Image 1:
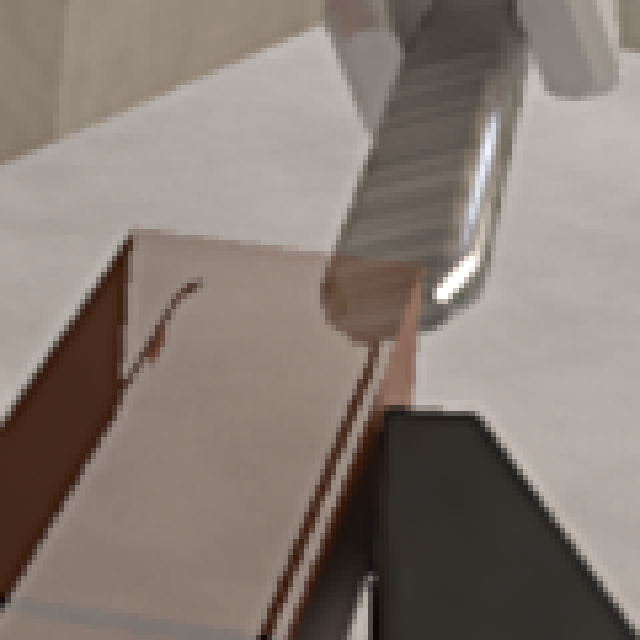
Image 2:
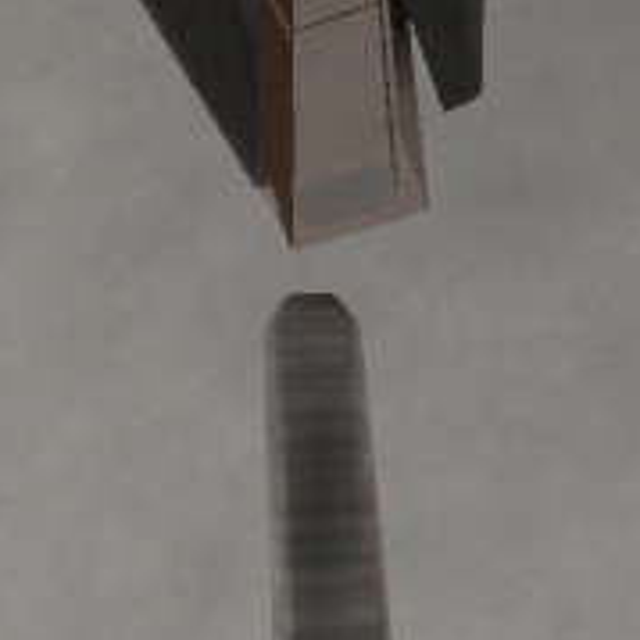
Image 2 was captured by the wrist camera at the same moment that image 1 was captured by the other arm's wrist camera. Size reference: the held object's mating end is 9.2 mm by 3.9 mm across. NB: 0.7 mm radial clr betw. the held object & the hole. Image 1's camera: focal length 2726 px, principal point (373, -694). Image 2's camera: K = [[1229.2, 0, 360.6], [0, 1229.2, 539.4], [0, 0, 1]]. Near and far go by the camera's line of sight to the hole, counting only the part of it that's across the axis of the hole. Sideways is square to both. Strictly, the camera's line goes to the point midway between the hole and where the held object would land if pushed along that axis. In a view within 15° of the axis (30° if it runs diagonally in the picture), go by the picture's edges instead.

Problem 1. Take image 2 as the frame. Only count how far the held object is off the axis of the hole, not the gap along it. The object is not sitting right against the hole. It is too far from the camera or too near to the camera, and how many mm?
Too far from the camera, by 4 mm.

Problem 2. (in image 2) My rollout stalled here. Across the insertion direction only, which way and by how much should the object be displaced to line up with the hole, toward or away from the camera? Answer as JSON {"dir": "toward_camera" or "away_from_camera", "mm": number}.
{"dir": "toward_camera", "mm": 4}

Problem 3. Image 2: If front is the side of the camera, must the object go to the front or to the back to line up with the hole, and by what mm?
To the front, 4 mm.

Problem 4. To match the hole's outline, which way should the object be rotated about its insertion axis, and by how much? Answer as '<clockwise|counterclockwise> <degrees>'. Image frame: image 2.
counterclockwise 20

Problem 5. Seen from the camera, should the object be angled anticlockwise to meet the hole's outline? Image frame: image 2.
Yes

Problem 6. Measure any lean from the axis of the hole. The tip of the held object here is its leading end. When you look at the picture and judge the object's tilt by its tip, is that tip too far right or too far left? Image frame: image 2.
The tip is too far left.

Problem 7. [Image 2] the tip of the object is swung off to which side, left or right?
left

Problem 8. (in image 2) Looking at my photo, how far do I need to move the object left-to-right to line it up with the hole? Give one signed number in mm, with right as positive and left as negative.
+4 mm
